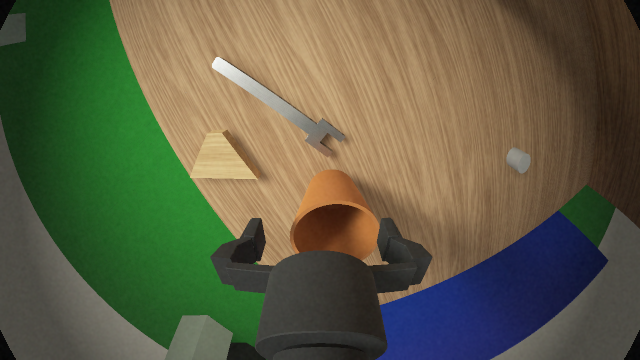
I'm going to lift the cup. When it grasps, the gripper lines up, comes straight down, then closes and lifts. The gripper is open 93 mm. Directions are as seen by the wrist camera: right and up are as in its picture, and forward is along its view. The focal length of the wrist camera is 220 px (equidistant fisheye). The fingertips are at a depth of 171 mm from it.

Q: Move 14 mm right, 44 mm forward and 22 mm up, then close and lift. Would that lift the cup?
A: Yes.

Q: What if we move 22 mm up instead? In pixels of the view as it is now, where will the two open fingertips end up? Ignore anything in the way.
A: [263, 204] and [379, 204]

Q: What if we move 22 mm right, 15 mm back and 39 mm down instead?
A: [290, 283] and [406, 279]

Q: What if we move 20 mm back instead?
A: [257, 236] and [385, 236]

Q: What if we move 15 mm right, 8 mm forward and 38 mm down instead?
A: [285, 270] and [390, 268]
